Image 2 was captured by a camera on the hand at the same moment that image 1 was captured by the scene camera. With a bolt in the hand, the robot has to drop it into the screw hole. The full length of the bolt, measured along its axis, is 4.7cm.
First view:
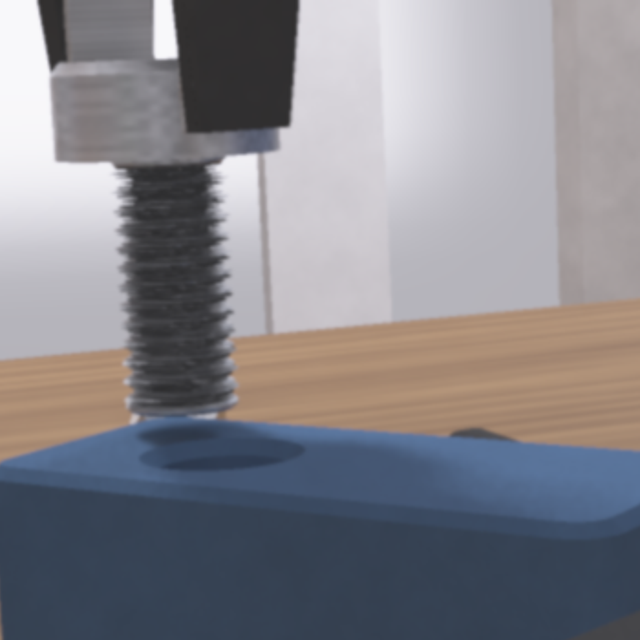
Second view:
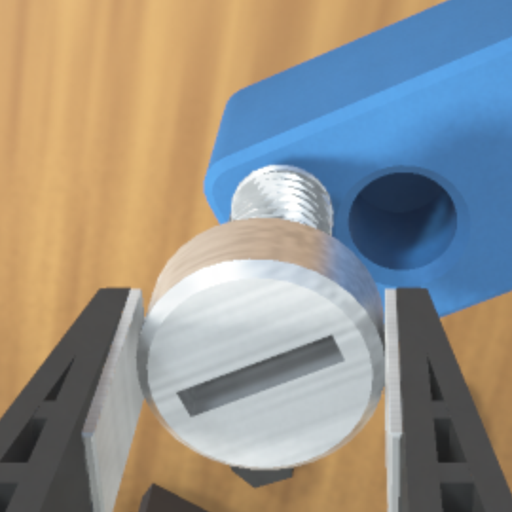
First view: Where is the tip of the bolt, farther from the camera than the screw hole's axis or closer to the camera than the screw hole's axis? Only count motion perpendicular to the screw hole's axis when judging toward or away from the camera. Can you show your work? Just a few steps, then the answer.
The first view: tip at (182, 407), screw hole at (222, 453)
The second view: tip at (282, 209), screw hole at (403, 227)
Let g be the gap along the axis, d the offset away from the first view's camera, and s the offset to the right in the first view
s ≈ -4.9 mm
In the first view it looks 6.6 mm out along the axis: 0.98 g + 0.19 d = 6.6
In the second view it looks -18.4 mm across the axis (right is positive): -0.84 d + 0.54 s = -18.4
Solving: g = 3.1 mm, d = 18.8 mm
So: Farther

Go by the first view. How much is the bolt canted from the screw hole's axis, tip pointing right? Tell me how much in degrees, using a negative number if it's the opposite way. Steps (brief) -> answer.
Tip at (182, 407)
30 mm back along its center line: (169, 188)
If it were straight, that would be at (169, 188)
The difference has a component of 0.0 px right
At about 7.45 px/mm, that's 0.0 / 7.45 = 0.0 mm
Its tail end leans asin(0.0 / 30) = 0° that way
So: 0

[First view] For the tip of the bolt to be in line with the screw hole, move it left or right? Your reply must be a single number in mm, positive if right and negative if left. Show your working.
Tip at (182, 407), screw hole at (222, 453)
Gap along the axis ≈ 3.1 mm
Pushed straight in, it lands at (184, 429)
Its miss has a component of 36.5 px left
Scale that way ≈ 7.52 px/mm
Offset = 36.5 / 7.52 = 4.9 mm
So: +4.9
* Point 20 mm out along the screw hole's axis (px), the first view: (213, 299)
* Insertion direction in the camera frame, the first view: [0.05, 0.98, 0.19]
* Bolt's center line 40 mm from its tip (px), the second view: (264, 345)
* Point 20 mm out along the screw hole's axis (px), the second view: (407, 288)
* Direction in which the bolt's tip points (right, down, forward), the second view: [0.00, -0.47, 0.88]
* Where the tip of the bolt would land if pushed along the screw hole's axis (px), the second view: (284, 200)
